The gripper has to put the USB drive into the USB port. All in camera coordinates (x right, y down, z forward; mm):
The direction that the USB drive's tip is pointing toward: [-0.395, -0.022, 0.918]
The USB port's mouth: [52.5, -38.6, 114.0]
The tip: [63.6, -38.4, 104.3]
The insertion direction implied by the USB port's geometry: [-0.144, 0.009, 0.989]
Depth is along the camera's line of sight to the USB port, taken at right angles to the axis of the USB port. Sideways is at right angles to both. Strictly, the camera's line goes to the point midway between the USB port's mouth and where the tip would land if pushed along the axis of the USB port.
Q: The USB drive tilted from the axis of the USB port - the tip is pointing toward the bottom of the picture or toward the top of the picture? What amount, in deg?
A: Up, 9°

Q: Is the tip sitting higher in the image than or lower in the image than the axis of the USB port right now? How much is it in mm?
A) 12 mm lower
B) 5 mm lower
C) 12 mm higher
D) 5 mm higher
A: B

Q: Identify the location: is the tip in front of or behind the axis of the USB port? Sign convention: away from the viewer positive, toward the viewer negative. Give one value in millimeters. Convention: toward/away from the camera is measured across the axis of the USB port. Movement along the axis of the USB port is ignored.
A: 8

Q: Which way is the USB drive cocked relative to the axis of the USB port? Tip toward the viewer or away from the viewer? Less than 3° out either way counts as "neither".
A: Toward
